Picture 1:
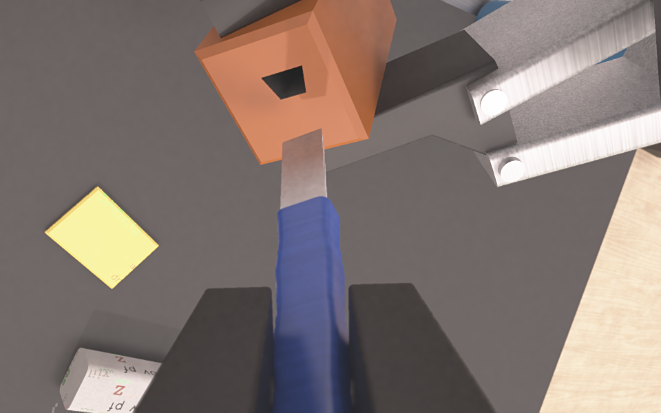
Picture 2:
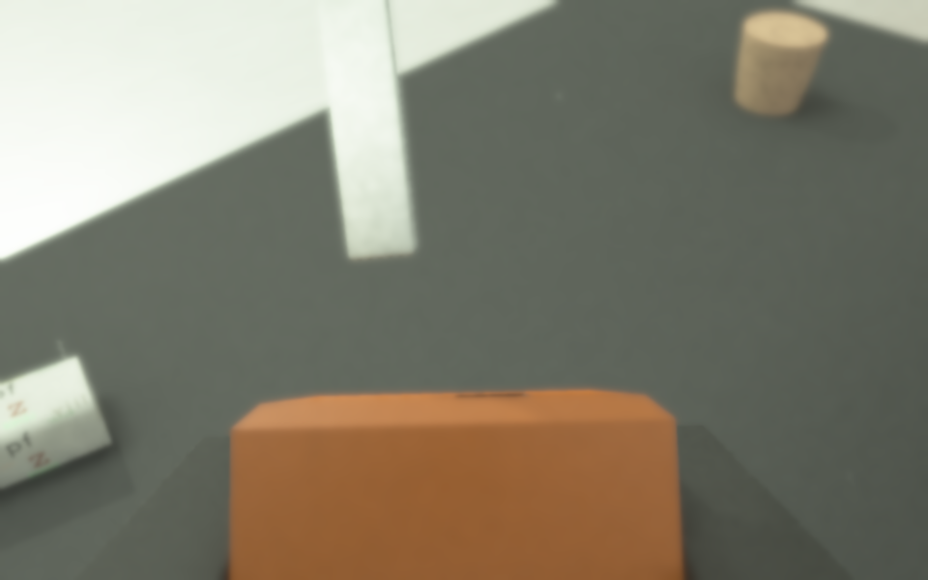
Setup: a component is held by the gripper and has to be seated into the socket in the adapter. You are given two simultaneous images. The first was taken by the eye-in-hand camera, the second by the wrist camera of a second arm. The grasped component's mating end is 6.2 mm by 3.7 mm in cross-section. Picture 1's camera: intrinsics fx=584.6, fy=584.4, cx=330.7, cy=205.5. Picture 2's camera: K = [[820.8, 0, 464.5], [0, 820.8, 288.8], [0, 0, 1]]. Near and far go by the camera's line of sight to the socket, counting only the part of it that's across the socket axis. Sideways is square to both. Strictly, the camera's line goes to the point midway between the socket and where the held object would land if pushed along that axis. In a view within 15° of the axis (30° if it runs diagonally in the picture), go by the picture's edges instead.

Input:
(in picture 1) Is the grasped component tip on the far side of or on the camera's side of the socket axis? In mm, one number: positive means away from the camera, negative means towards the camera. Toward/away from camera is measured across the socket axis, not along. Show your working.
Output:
Picture 1: tip at [307, 144], socket at [287, 84]
Picture 2: tip at [384, 254], socket at [491, 395]
Let g be the gap along the axis, d the offset away from picture 1's camera, and s the offset to the right in picture 1
s ≈ 6.2 mm
In picture 1 it looks 6.6 mm out along the axis: 0.55 g + 0.83 d - 0.05 s = 6.6
In picture 2 it looks 8.4 mm out along the axis: 1.0 g + 0.02 d - 0.02 s = 8.4
Solving: g = 8.5 mm, d = 2.7 mm
So: +2.7
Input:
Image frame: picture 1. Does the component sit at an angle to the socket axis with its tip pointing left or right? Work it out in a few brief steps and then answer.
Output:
Tip at [307, 144]
30 mm back along its center line: [310, 306]
If it were straight, that would be at [249, 302]
The difference has a component of 57.3 px right
At about 9.09 px/mm, that's 57.3 / 9.09 = 6.3 mm
Its tail end leans asin(6.3 / 30) = 12° that way, so its tip points left
So: Left
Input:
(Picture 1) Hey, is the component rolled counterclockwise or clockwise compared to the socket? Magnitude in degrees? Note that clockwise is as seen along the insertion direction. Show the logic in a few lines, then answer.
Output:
Across its tip, its midline runs from [288, 150] to [326, 137]
Matched to the socket, that would run from [288, 151] to [325, 137]
So it's rolled about 1° clockwise
So: 1° clockwise
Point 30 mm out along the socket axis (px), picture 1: [226, 213]
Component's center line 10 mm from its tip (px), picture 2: [364, 83]
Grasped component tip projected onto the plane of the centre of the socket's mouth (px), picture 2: [386, 399]
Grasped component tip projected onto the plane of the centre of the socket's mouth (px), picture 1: [318, 113]
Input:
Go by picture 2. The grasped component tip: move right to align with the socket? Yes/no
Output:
Yes
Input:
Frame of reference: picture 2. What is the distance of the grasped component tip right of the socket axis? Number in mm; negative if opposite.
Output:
-6.2
